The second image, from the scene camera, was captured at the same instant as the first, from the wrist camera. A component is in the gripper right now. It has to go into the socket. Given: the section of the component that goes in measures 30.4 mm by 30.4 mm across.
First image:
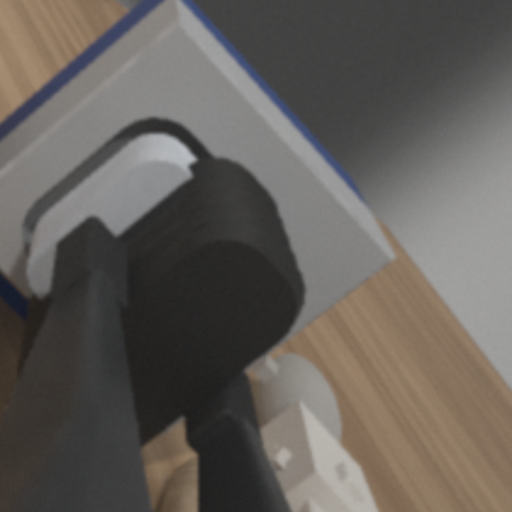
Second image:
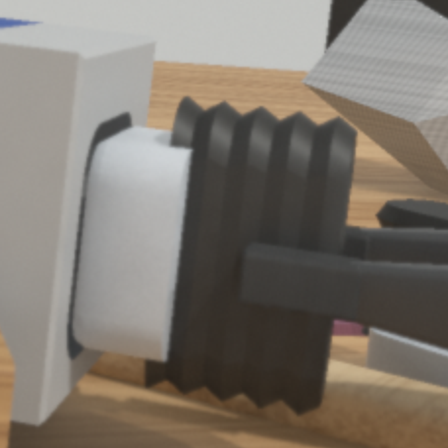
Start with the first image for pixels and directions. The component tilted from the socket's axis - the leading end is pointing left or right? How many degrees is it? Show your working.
Leading end at (149, 240)
30 mm back along its center line: (155, 338)
If it were straight, that would be at (155, 338)
The difference has a component of 0.0 px left
At about 7.41 px/mm, that's 0.0 / 7.41 = 0.0 mm
Its back end leans asin(0.0 / 30) = 0° that way
Answer: 0°
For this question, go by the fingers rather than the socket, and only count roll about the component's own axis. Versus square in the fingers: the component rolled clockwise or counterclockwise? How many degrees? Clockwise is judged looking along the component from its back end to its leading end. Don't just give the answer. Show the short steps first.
Across its leading end, its midline runs from (84, 292) to (217, 185)
Square in the fingers, that would run from (84, 292) to (217, 185)
So it's rolled about 0°
Answer: 0°
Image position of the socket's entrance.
(149, 239)
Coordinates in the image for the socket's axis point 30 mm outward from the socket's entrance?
(155, 338)
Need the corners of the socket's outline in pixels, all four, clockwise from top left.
(1, 230), (159, 97), (299, 249), (140, 373)
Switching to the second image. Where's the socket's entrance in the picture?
(101, 231)
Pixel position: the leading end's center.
(102, 231)
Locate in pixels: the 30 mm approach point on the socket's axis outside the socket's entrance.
(302, 262)
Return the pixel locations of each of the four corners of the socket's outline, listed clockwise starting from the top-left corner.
(88, 128), (136, 107), (112, 318), (61, 373)
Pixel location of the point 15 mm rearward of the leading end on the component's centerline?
(201, 246)
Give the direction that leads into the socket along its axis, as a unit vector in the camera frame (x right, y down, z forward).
[-0.96, -0.13, 0.25]
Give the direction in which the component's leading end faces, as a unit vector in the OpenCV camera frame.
[-0.96, -0.13, 0.25]
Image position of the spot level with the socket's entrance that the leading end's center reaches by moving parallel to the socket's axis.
(101, 231)
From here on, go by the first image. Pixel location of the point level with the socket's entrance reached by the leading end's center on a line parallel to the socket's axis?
(149, 239)
